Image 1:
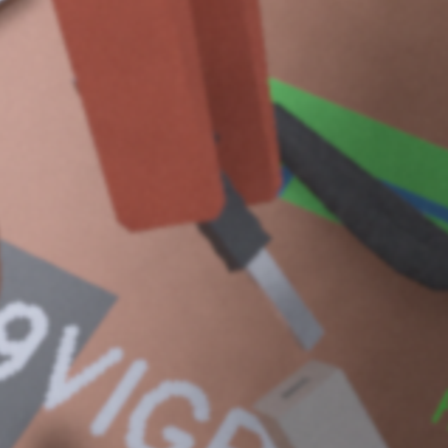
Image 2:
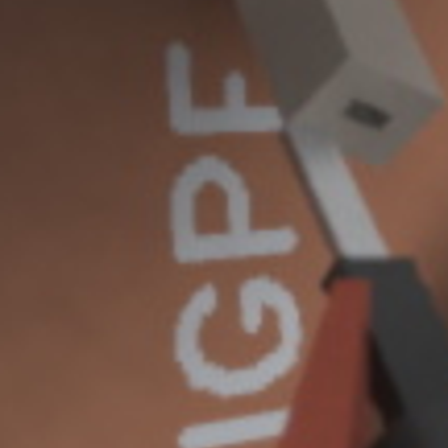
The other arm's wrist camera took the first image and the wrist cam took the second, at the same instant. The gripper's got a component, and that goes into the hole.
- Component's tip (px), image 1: [313, 342]
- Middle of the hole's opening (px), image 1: [294, 388]
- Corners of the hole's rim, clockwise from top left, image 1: [279, 396], [304, 377], [310, 379], [285, 399]
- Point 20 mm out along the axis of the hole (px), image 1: [218, 260]
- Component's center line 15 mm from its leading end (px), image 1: [249, 254]
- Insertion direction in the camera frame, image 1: [0.48, 0.84, 0.25]
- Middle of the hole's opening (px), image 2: [366, 115]
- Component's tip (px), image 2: [302, 129]
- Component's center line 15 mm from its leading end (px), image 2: [368, 274]
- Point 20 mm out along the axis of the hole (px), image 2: [444, 296]
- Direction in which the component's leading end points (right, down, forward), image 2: [-0.39, -0.68, 0.62]
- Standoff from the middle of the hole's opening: 2.6 mm
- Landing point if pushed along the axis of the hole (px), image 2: [293, 107]
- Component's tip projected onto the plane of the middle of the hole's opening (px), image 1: [323, 358]

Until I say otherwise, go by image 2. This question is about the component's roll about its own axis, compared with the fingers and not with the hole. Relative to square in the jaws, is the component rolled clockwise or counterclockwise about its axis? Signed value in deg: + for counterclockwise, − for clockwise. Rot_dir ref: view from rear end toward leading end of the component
-27

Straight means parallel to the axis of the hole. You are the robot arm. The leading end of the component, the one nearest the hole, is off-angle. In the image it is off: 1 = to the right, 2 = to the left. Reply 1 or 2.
2

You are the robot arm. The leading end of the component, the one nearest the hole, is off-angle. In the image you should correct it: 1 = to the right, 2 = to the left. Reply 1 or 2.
1

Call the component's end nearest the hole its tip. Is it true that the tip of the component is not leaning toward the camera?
No

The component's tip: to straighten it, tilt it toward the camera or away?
Away, by 5°.

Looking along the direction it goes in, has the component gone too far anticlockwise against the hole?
Yes

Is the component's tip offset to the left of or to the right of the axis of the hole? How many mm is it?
5.1 mm left

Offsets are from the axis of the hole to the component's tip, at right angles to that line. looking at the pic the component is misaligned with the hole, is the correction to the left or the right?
to the right

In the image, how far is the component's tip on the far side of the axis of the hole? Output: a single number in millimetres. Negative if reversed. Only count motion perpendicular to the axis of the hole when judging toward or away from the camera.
-3.8

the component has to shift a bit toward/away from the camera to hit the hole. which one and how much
away, 3.8 mm

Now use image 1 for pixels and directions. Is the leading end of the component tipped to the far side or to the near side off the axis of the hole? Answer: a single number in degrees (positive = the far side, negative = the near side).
1
